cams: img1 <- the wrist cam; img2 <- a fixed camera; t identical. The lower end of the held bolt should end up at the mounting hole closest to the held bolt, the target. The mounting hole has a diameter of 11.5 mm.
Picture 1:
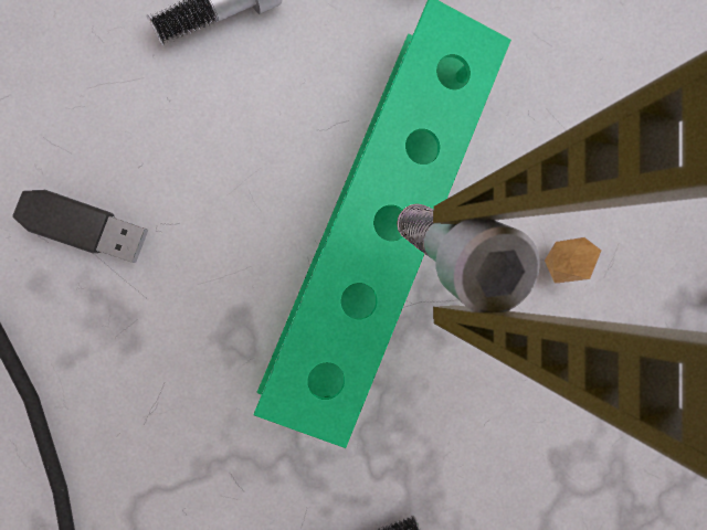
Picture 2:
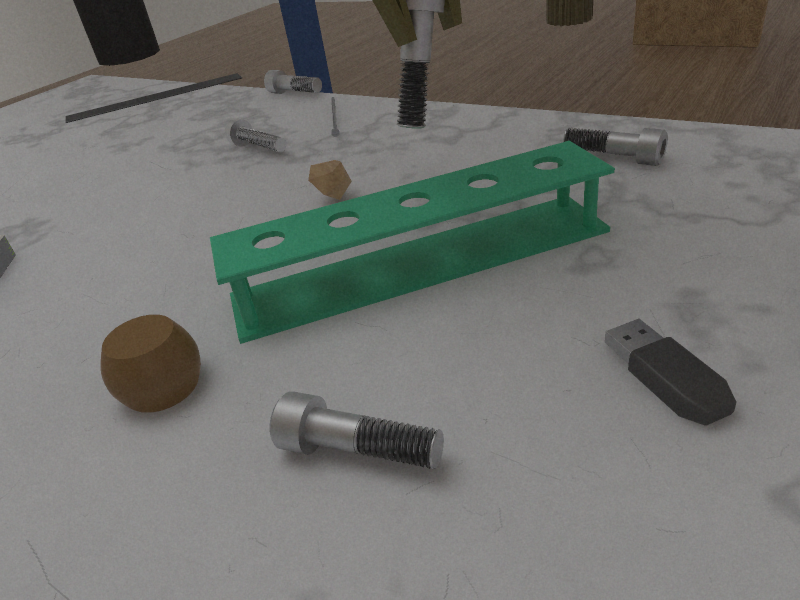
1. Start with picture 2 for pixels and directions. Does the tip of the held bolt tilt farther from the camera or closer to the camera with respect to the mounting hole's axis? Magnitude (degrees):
closer, 12°

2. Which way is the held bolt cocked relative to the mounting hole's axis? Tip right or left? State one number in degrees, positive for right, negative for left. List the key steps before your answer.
Tip at [410, 126]
30 mm back along its center line: [417, 27]
If it were straight, that would be at [398, 30]
The difference has a component of 19.3 px right
At about 3.26 px/mm, that's 19.3 / 3.26 = 5.9 mm
Its tail end leans asin(5.9 / 30) = 11° that way, so its tip points left
So: -11

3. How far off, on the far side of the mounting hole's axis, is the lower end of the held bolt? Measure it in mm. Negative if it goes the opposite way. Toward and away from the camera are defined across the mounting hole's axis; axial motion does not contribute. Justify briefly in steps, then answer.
Picture 2: tip at [410, 126], mounting hole at [414, 199]
Picture 1: tip at [415, 222], mounting hole at [391, 222]
Let g be the gap along the axis, d the offset away from picture 2's camera, and s the offset to the right in picture 2
s ≈ 2.0 mm
In picture 2 it looks 23.9 mm out along the axis: 0.9 g + 0.44 d = 23.9
In picture 1 it looks 1.9 mm across the axis (down is positive): 0.86 d + 0.51 s = 1.9
Solving: g = 26.1 mm, d = 1.0 mm
So: 1.0
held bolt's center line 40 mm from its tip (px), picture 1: [489, 267]
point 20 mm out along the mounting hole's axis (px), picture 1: [409, 216]
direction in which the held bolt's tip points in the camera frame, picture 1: [-0.19, -0.28, 0.94]
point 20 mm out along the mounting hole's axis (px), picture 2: [407, 145]
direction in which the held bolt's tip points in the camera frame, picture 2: [-0.06, 0.91, 0.41]
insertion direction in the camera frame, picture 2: [0.13, 0.80, 0.59]
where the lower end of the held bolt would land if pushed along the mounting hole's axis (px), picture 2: [419, 197]
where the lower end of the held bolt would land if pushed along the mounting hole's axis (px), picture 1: [389, 230]

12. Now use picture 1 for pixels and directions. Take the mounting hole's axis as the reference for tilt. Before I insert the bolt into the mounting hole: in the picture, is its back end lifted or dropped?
Dropped

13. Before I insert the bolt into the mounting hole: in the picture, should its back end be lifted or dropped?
Lifted

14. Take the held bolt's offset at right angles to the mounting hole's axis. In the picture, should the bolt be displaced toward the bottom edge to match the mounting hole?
No

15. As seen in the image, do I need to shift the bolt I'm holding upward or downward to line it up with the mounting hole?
upward
